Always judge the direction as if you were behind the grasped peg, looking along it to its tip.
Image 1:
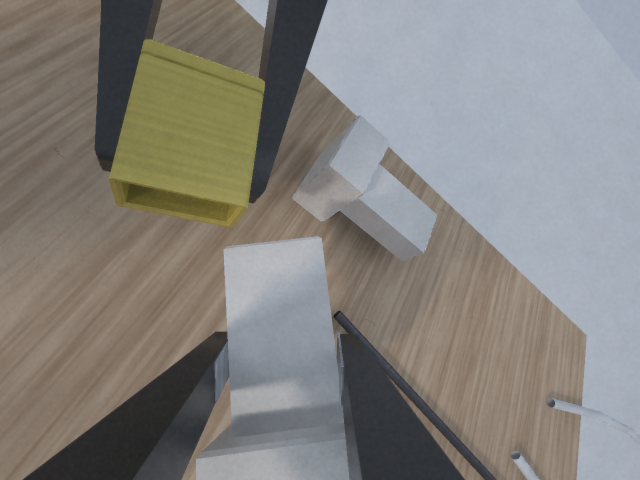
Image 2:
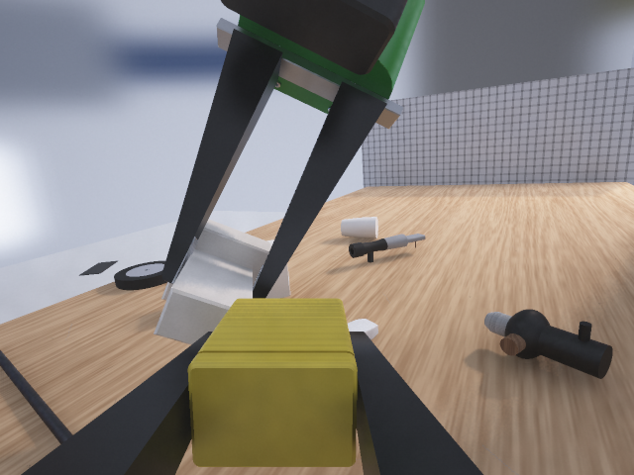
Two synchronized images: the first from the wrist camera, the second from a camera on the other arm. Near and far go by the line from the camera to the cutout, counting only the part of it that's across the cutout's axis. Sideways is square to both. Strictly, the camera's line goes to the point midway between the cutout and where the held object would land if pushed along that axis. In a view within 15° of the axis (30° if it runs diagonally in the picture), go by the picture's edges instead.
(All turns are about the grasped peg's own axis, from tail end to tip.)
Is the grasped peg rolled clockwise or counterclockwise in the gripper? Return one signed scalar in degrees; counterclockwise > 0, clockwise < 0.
0
